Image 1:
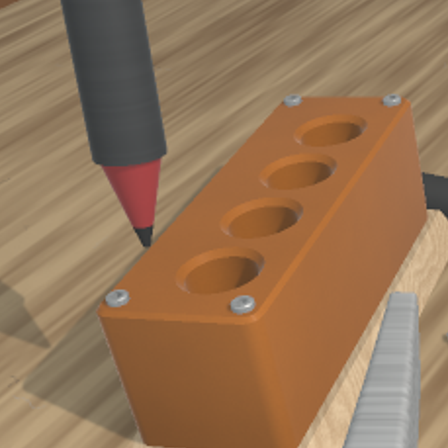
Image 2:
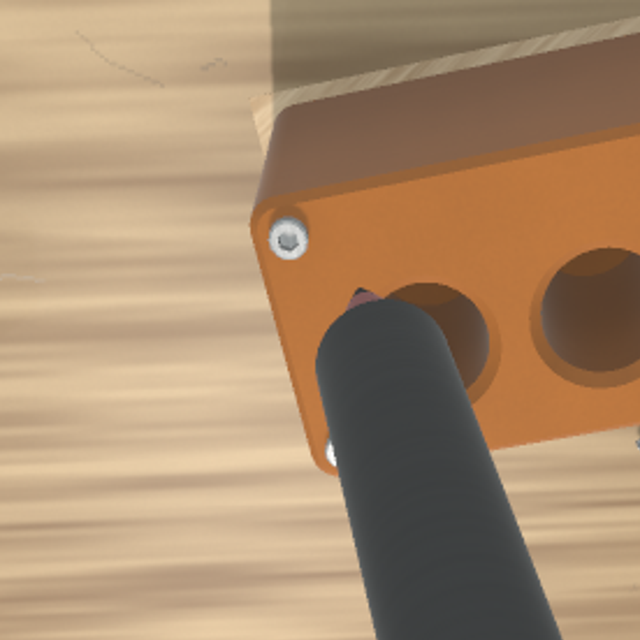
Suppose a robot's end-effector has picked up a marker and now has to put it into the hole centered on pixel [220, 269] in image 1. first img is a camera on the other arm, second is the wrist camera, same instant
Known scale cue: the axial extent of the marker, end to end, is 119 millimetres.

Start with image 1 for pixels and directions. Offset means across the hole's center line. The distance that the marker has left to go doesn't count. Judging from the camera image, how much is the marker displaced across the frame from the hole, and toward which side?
15 mm toward the left

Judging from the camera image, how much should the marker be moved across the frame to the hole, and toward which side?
15 mm toward the right

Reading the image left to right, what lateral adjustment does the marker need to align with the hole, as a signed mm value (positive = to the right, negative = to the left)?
+15 mm

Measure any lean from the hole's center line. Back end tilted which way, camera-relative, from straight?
Away from the camera.

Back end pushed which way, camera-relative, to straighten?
Toward the camera.

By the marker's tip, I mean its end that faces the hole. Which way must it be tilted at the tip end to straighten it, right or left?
right
